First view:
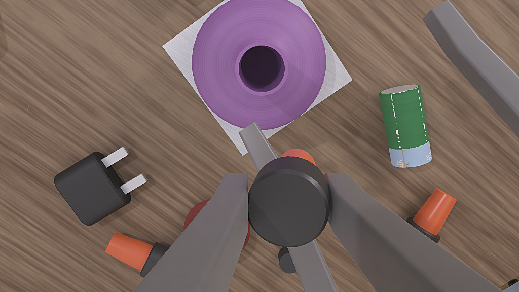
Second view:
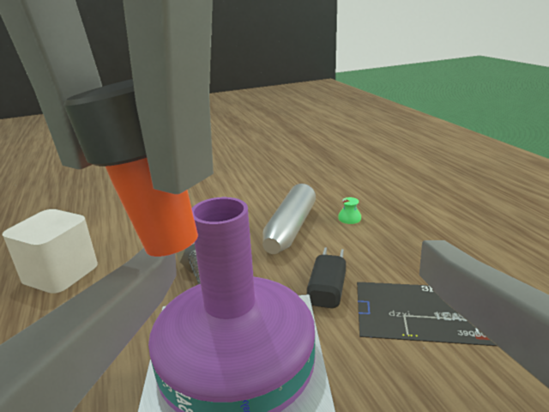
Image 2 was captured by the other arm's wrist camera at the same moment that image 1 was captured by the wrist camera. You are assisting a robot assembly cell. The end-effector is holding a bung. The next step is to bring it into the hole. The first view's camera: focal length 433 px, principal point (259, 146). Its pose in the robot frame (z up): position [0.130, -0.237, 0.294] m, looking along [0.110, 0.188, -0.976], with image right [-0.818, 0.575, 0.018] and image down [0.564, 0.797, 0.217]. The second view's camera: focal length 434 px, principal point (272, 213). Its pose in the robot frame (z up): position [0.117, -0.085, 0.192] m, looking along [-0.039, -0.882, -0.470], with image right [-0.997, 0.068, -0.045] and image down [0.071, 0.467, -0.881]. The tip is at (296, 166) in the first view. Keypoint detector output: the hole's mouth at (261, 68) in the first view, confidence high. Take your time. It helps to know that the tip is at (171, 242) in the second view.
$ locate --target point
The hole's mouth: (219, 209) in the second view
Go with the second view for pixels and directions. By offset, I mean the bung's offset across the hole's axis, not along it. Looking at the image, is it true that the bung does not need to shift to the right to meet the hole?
No
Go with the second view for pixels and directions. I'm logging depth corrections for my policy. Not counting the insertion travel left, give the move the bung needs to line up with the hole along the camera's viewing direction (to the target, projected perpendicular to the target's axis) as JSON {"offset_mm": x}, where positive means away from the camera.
{"offset_mm": 36.7}
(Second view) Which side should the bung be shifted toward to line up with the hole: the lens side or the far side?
the far side
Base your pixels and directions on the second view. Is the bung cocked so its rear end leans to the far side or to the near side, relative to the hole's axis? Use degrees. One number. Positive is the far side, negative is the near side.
5
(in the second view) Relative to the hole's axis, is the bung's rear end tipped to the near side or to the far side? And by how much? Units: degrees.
5° to the far side
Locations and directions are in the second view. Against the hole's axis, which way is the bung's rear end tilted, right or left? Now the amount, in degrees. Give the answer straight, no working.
9° left
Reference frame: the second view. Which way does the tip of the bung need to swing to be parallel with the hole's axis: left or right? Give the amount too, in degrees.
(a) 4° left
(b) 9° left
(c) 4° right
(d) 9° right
b
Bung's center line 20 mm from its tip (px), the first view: (292, 184)
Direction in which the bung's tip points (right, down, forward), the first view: [0.15, -0.25, 0.96]
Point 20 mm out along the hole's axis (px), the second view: (213, 159)
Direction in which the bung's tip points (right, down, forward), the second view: [0.21, 0.89, 0.41]
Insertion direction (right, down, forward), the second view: [0.04, 0.88, 0.47]
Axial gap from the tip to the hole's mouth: 0.0106 m
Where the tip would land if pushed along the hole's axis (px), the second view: (177, 273)
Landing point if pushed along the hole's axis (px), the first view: (294, 160)
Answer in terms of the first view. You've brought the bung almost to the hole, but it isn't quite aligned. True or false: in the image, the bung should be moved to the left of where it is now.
True
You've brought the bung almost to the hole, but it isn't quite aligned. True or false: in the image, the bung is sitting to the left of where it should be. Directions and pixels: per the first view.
False
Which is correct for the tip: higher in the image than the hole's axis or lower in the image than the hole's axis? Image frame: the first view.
Lower
